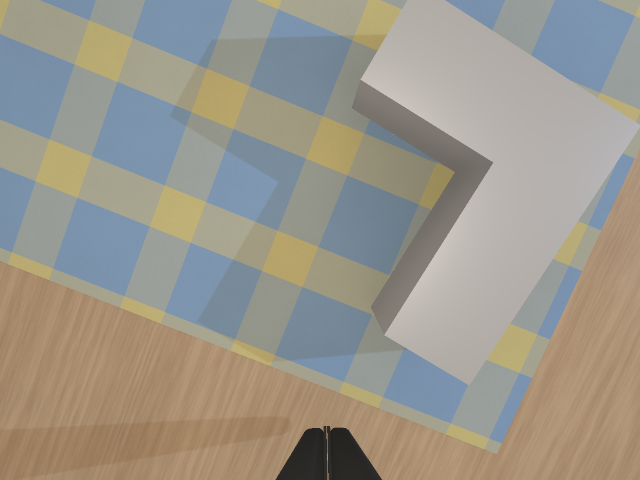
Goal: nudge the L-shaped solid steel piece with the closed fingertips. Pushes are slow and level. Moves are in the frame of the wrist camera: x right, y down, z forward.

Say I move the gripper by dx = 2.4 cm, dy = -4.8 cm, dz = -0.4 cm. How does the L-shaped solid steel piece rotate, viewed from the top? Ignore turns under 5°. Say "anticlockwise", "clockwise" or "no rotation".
no rotation

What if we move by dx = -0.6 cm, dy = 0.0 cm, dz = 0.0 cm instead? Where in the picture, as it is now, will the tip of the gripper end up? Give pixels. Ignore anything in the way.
[307, 435]

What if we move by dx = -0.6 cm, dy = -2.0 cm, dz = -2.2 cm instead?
[303, 400]

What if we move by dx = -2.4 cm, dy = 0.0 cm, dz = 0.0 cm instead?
[251, 435]
